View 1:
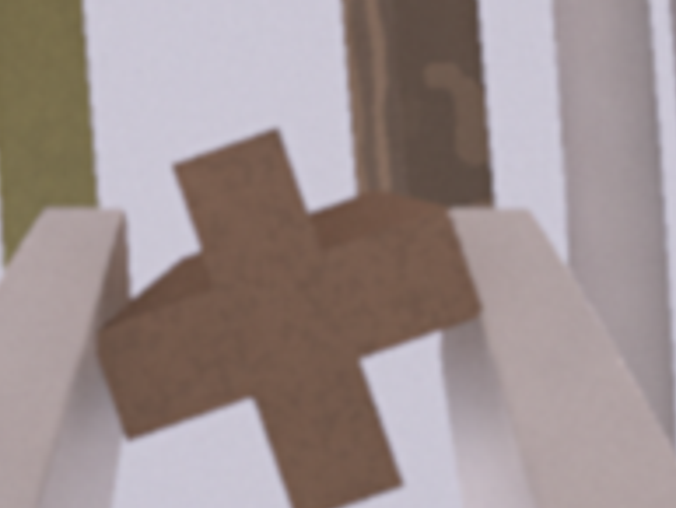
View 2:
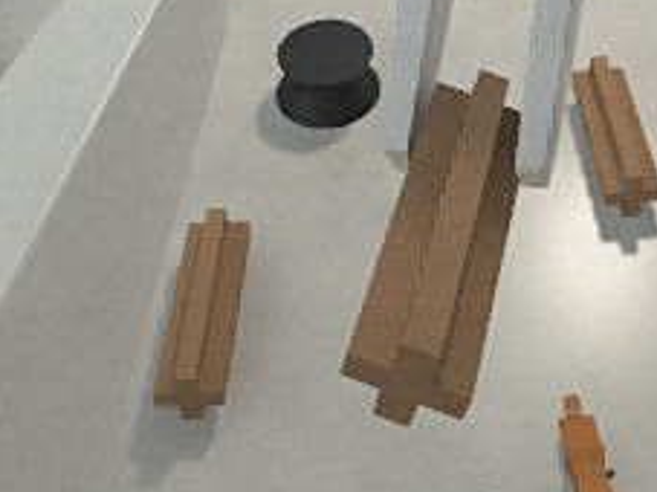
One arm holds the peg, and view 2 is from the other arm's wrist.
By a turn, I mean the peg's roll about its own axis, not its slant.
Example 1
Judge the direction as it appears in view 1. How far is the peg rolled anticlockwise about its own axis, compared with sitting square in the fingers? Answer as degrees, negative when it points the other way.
19.4
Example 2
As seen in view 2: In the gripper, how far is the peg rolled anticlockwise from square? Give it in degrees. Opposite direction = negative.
-19.4
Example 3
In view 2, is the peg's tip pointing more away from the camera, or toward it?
toward
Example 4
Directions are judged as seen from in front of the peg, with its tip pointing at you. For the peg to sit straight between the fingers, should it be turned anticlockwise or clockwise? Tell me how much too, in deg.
19.4° anticlockwise
